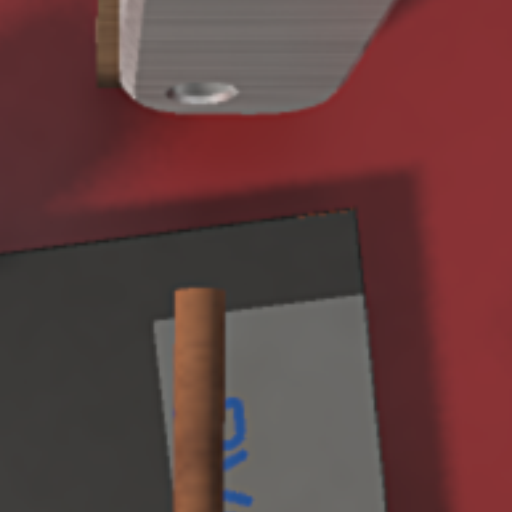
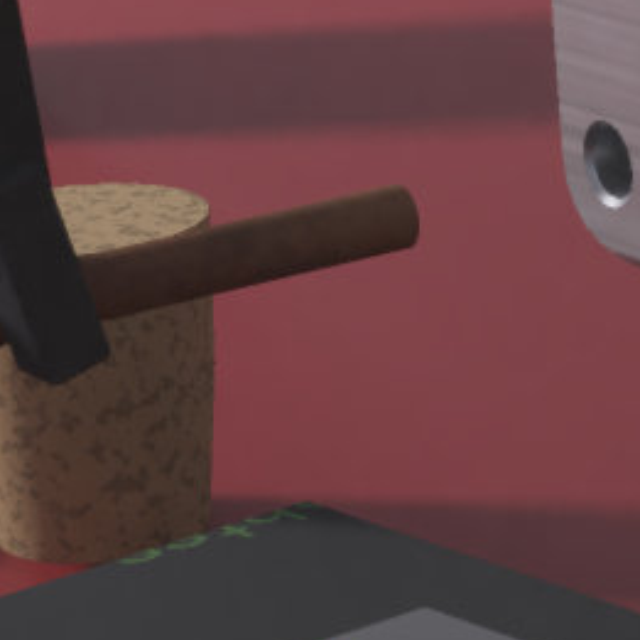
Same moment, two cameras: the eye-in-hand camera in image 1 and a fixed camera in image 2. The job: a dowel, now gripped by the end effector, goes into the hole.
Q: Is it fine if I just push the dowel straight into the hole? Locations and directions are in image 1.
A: Yes. It's lined up and straight, so guide it straight in.
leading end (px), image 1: (200, 291)
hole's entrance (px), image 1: (201, 93)
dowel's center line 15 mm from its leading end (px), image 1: (199, 407)
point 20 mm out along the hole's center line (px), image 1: (199, 251)
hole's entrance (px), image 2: (607, 163)
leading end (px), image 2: (402, 216)
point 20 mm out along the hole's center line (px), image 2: (443, 201)
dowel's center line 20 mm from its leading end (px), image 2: (232, 255)
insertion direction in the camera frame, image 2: [0.89, -0.20, 0.40]
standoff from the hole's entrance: 2.5 cm
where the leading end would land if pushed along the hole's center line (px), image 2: (608, 168)
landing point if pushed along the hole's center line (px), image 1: (202, 94)
